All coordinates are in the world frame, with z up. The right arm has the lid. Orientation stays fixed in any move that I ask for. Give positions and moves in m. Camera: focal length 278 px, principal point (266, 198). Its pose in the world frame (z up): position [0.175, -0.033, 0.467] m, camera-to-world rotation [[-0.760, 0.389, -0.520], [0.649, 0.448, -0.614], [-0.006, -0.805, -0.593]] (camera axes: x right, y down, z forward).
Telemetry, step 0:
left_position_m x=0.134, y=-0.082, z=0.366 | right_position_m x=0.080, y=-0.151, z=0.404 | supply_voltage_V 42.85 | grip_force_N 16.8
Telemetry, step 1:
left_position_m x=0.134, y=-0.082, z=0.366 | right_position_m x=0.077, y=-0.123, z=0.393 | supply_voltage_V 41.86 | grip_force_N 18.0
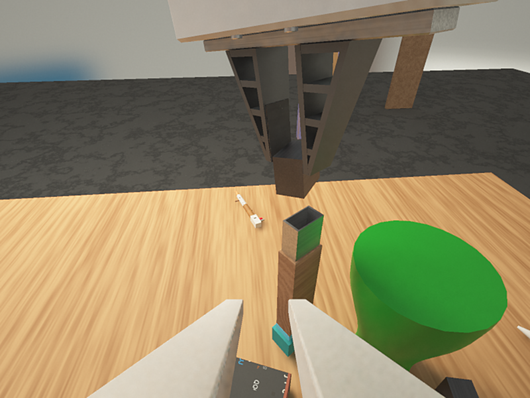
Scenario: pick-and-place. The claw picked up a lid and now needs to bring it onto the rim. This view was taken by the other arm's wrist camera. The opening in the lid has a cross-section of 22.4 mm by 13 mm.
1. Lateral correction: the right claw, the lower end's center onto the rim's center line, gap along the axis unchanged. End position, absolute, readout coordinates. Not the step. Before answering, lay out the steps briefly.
Now at x=0.077, y=-0.123, z=0.393
Move by x=0.006, y=0.011, z=0.000
x: 0.077 + 0.006 = 0.083
y: -0.123 + 0.011 = -0.112
z: 0.393 + 0.000 = 0.393
=> x=0.083, y=-0.112, z=0.393

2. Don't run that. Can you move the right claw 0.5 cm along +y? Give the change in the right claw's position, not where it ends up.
x=0.000, y=0.005, z=0.000
